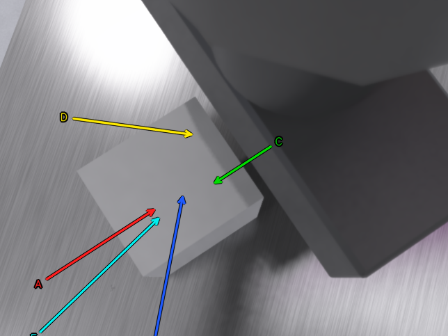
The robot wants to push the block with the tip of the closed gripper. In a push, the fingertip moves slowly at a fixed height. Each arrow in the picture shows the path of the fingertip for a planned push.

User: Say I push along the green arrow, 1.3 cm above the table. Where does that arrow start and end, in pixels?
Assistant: From (270, 146) to (215, 182)

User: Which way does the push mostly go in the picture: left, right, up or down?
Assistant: left

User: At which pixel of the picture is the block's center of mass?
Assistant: (179, 197)

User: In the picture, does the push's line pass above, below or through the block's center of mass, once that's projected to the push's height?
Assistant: Through it

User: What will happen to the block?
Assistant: It slides along with almost no turn.
